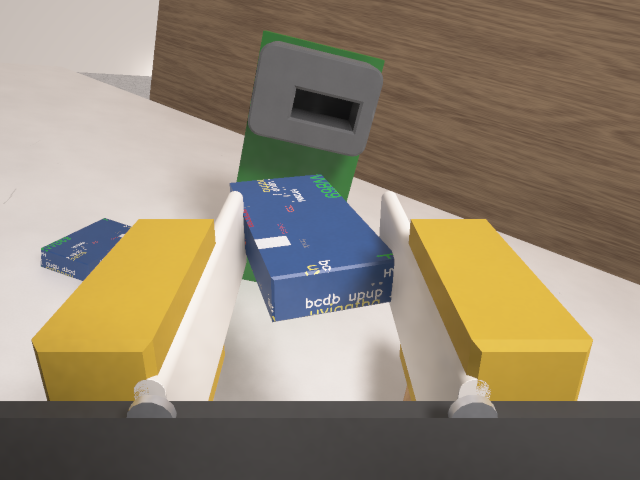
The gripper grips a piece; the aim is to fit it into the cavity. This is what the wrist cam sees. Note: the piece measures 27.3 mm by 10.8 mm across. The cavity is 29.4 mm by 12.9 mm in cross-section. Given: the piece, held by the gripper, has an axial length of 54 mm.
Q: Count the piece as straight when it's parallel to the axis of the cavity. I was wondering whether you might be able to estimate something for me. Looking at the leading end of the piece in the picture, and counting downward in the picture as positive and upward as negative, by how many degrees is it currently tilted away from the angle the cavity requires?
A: -4.3°
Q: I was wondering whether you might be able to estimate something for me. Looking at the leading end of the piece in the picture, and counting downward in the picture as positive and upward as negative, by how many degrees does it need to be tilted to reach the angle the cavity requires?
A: +4.3°
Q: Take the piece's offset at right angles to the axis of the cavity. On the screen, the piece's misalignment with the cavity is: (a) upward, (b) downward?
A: (b) downward
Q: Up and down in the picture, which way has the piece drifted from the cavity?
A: Down
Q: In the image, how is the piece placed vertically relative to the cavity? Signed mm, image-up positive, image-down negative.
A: -11 mm
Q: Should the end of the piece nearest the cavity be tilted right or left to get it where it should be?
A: right
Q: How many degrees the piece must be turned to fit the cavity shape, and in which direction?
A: 13.0° clockwise
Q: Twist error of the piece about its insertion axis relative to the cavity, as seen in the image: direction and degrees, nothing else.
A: counterclockwise 13.0°
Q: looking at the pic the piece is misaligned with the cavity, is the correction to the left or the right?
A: to the right
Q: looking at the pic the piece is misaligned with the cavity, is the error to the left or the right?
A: to the left
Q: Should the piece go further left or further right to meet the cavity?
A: right
